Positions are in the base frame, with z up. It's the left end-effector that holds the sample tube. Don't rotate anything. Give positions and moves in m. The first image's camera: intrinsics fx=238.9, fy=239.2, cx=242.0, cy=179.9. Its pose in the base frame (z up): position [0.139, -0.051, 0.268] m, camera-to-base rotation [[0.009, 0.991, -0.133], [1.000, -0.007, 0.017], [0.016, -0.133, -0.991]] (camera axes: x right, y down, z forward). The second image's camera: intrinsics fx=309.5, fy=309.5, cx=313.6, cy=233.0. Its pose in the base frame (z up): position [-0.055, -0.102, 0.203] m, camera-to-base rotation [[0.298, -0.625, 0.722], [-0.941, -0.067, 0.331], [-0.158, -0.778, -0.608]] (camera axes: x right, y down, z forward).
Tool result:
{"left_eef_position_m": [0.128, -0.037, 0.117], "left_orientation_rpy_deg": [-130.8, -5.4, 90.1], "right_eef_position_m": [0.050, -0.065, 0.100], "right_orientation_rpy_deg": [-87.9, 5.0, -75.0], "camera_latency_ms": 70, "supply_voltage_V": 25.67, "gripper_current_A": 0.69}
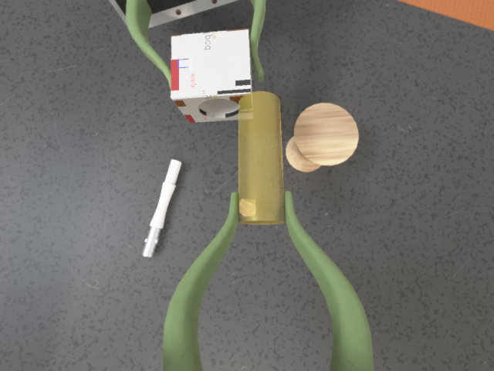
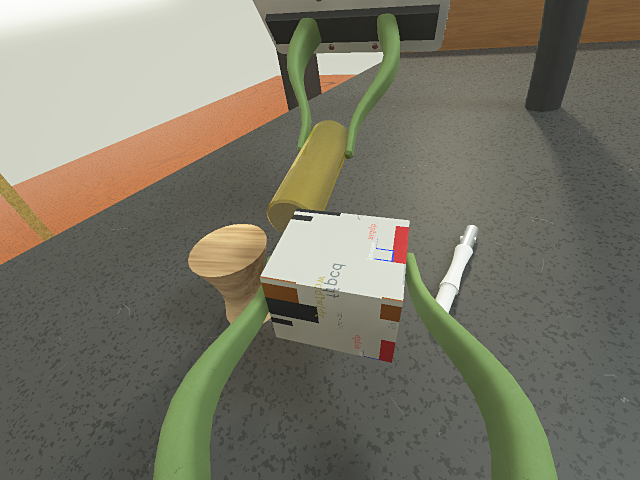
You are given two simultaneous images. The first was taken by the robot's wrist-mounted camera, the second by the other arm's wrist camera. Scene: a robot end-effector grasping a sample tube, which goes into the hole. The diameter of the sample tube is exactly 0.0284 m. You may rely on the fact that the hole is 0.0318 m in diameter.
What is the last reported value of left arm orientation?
[-130.8, -5.4, 90.1]
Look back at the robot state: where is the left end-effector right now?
[0.128, -0.037, 0.117]
